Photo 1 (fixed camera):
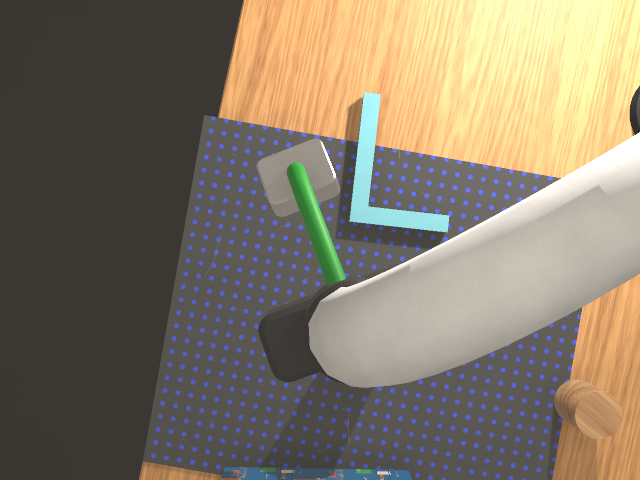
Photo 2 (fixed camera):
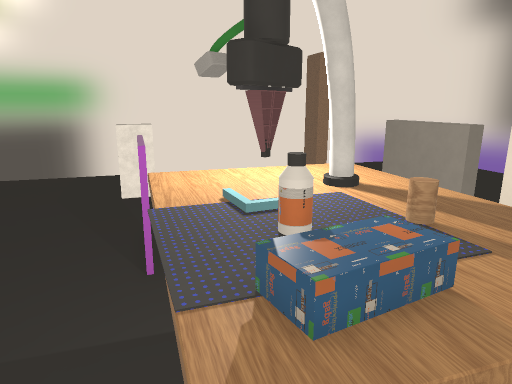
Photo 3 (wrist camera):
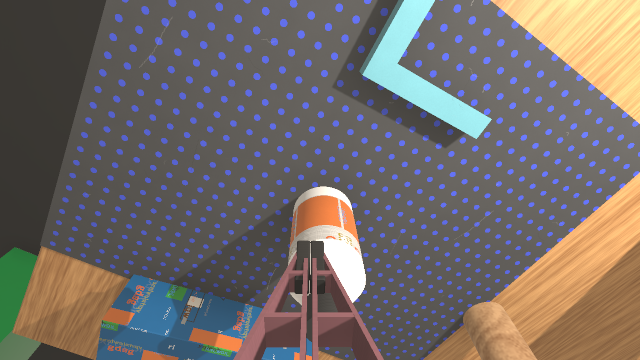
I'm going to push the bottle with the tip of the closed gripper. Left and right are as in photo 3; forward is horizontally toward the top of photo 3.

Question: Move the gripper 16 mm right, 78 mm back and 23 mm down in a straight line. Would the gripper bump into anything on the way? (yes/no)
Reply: yes
